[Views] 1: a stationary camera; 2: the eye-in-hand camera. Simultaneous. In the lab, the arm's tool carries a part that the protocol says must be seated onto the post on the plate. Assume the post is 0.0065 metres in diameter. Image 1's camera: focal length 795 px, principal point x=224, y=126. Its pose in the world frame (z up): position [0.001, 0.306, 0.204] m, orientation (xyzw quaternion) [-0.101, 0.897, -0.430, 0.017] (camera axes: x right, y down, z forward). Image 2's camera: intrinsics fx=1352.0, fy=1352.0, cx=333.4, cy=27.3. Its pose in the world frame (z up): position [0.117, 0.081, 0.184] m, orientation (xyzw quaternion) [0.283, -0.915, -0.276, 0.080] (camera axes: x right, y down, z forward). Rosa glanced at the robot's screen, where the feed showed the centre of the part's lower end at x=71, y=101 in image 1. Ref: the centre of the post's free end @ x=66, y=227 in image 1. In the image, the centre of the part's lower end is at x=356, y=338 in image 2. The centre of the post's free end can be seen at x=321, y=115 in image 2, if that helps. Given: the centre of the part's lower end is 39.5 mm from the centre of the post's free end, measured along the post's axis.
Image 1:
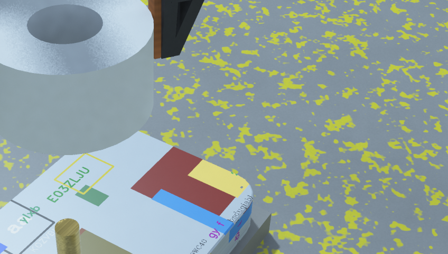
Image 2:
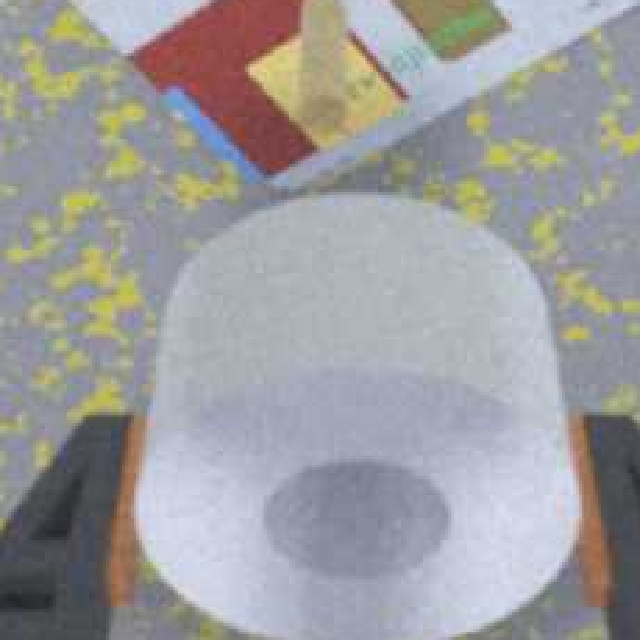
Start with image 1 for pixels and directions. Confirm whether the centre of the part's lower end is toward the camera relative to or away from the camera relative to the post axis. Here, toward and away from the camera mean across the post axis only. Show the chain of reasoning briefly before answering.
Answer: Image 1: leading end at x=71, y=101, post at x=66, y=227
Image 2: leading end at x=356, y=338, post at x=321, y=115
Let g be the gap along the axis, d the offset away from image 1's camera, and s the offset to the right in image 1
s ≈ 3.8 mm
In image 1 it looks 29.2 mm out along the axis: 0.7 g + 0.72 d - 0.01 s = 29.2
In image 2 it looks 22.4 mm out along the axis: 0.6 g - 0.79 d + 0.13 s = 22.4
Solving: g = 39.5 mm, d = 2.2 mm
Final answer: away
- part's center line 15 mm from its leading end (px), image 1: x=67, y=48
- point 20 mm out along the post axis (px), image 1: x=61, y=171
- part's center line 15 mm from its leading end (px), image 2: x=356, y=459
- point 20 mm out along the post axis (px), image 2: x=318, y=221
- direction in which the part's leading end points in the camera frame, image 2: [0.01, -0.55, 0.84]
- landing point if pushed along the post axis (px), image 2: x=354, y=104
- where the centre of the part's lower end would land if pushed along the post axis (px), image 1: x=80, y=218
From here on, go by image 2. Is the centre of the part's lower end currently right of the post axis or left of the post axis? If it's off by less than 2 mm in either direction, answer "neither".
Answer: right
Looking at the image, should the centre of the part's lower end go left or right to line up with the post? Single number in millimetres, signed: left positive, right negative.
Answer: 4.2
